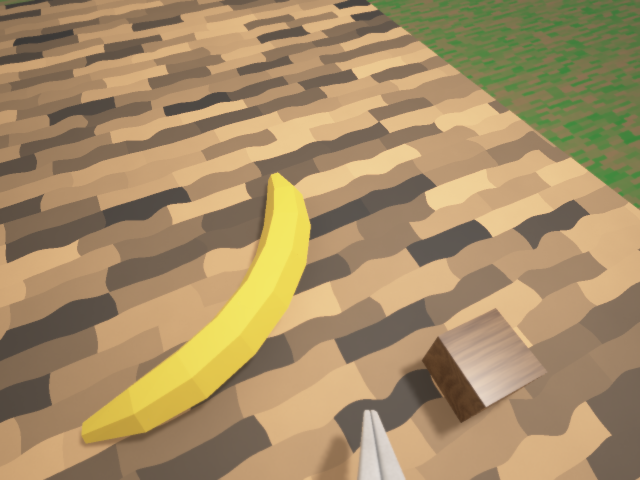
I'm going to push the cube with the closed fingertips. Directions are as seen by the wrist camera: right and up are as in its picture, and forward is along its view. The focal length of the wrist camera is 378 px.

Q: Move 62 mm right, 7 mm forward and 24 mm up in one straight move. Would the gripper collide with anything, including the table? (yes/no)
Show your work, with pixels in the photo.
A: Path of the gripper's tip: [369, 417] to [516, 352]
Height above the table: 24 mm to 33 mm
After 40 mm, a finger hits the cube at [464, 373].
Answer: yes
